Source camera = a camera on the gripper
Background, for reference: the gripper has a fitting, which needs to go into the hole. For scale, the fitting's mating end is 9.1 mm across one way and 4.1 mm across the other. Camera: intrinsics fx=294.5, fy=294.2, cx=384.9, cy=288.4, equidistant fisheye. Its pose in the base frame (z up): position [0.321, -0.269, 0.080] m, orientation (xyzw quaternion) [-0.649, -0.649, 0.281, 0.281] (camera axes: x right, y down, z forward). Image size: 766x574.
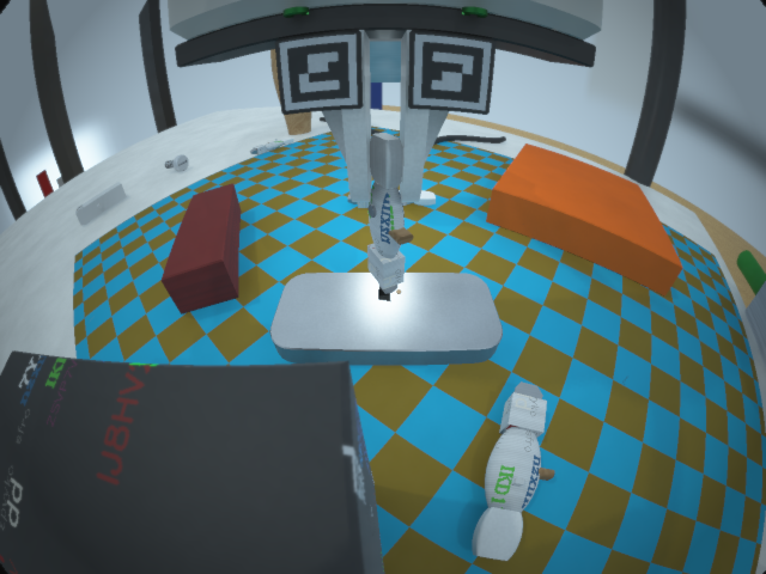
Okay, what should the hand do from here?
Twist the fitting 28° clockwise, as seen from its top. Move the fitting 1.7 mm away from the camera. Then push it straight in.

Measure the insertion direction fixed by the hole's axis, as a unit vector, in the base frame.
[0.00, 0.00, -1.00]

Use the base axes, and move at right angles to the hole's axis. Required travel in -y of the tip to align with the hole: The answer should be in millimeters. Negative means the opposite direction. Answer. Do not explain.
+0.3

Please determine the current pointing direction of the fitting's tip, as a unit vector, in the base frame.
[0.00, 0.00, -1.00]

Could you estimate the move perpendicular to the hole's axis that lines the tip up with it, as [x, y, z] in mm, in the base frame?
[-1.7, -0.3, 0.0]
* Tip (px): [385, 288]
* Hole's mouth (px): [384, 292]
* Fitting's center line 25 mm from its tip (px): [385, 225]
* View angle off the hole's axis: 46°
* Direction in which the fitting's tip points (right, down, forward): [0.00, 0.73, 0.68]
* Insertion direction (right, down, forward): [0.00, 0.73, 0.68]
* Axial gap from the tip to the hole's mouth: 3.2 mm
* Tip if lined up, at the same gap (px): [384, 285]
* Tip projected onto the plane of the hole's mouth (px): [385, 295]
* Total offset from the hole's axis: 1.7 mm
